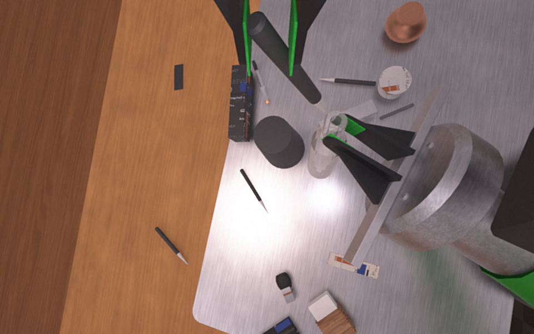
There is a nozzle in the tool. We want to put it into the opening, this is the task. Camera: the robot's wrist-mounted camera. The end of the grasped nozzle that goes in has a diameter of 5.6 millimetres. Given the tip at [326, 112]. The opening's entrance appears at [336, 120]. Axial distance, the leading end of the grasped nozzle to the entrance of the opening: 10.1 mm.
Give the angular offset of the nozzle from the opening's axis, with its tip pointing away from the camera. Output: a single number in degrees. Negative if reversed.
14.2
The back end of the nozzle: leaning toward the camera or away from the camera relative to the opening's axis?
Toward
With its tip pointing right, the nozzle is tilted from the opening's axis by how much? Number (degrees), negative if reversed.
16.3
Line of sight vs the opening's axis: 26.3°
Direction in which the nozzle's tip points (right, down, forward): [0.44, 0.10, 0.89]
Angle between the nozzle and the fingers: 31.9°
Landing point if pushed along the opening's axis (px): [324, 120]
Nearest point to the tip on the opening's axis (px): [338, 112]
